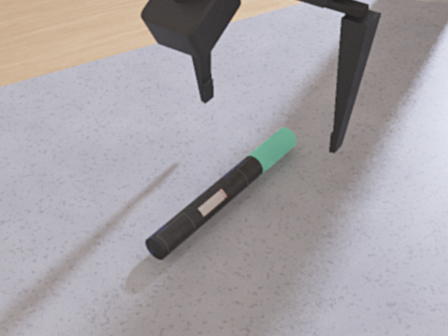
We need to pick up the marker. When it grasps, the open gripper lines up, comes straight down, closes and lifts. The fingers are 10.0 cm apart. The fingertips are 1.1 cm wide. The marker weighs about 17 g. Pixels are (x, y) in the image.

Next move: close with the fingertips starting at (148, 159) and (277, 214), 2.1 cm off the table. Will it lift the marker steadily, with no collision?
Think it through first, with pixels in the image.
Way in: clear.
Between the pads: nothing. They close 0.5 cm short of it.
Answer: No
